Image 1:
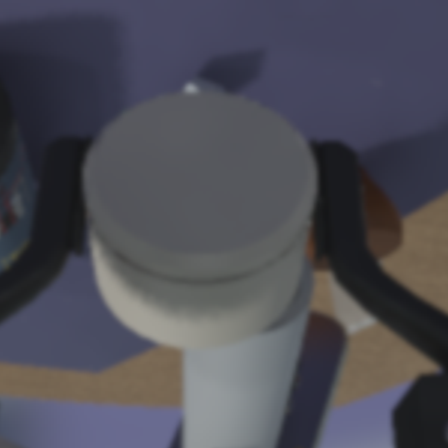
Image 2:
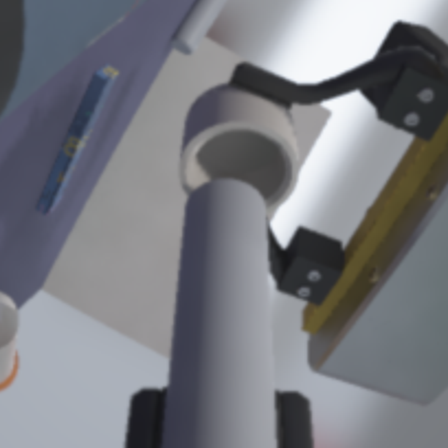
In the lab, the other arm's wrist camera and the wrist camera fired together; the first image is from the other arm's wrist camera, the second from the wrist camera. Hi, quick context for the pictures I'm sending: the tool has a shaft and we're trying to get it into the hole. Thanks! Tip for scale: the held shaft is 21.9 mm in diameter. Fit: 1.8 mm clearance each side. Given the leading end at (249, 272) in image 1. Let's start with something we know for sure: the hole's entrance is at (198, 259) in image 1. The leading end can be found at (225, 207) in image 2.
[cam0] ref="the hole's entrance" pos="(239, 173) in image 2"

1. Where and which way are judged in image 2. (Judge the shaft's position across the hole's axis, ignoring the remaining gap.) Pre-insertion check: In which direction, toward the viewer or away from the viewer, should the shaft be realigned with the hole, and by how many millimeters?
Toward the viewer, 8 mm
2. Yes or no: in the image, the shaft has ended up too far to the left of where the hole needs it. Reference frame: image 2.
Yes
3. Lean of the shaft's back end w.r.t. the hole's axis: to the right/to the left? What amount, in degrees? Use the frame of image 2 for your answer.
0 degrees
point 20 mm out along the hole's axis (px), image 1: (196, 319)
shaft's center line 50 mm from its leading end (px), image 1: (235, 393)
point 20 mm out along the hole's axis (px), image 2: (239, 221)
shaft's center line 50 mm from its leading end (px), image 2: (221, 354)
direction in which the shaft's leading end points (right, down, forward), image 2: [0.02, -0.66, 0.75]
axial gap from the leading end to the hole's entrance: 5 mm
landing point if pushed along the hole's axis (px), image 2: (225, 195)
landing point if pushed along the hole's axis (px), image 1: (251, 256)
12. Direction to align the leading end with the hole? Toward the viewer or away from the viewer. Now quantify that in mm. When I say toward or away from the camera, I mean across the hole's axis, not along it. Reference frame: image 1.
toward, 1 mm
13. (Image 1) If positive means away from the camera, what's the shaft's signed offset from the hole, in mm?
+1 mm
